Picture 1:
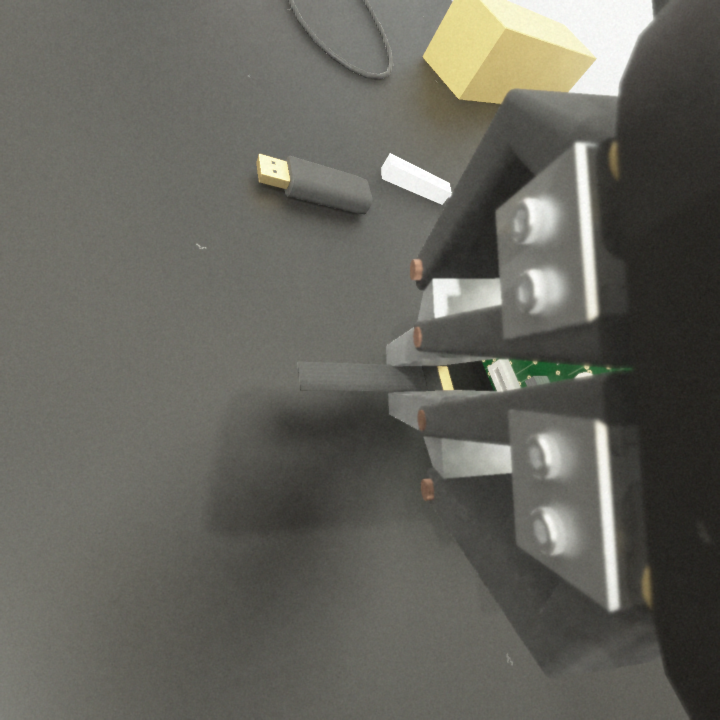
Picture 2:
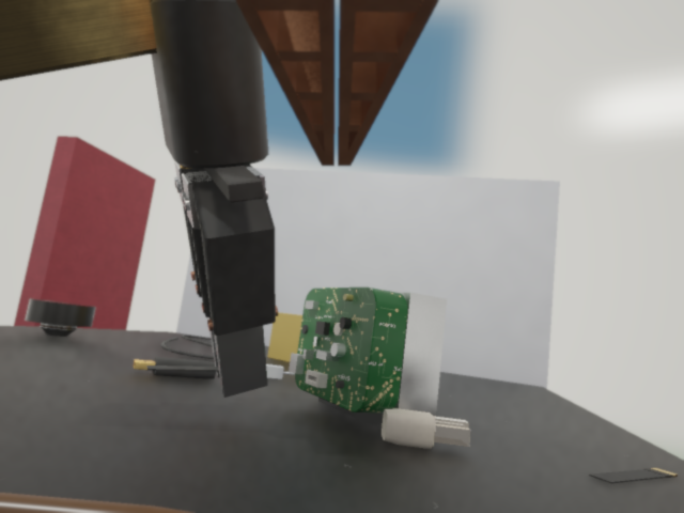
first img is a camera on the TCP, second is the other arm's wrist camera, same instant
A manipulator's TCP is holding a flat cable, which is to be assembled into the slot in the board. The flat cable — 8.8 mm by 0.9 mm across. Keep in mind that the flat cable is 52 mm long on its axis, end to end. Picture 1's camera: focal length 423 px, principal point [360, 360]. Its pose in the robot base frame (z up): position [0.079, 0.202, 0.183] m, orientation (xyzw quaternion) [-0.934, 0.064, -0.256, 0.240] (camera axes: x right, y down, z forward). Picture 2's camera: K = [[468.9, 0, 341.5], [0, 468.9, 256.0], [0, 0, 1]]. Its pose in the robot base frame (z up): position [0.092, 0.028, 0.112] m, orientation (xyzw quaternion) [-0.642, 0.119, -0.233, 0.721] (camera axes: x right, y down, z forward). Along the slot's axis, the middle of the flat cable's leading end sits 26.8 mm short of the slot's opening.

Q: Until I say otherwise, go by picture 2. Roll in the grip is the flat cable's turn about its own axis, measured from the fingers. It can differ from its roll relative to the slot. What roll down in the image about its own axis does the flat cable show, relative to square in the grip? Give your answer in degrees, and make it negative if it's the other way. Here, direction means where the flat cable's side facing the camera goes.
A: -23.0
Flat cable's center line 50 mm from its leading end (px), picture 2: [151, 367]
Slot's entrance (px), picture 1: [500, 380]
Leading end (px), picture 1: [449, 378]
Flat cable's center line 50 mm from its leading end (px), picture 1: [305, 376]
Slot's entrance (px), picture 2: [311, 378]
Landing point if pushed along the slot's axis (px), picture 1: [505, 377]
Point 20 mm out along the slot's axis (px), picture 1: [460, 381]
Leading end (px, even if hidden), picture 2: [262, 369]
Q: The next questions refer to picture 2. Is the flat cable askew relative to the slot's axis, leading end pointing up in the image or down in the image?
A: Up
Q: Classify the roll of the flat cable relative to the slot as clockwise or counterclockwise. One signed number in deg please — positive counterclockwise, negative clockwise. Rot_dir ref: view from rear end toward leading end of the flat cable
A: -2.2
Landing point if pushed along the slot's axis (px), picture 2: [312, 373]
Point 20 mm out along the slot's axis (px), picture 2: [275, 376]
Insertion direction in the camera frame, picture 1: [0.86, 0.00, 0.51]
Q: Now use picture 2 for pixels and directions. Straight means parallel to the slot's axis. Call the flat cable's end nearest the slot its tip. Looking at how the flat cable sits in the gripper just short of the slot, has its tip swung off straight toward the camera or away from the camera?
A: Its tip has swung 4.3° toward the camera.
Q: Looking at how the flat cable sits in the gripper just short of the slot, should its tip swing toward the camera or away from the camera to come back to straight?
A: Its tip should swing 4.3° away from the camera.
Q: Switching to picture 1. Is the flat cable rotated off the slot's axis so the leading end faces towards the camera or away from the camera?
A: Towards
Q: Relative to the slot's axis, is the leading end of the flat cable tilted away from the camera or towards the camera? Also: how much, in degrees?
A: Towards, 4.8°
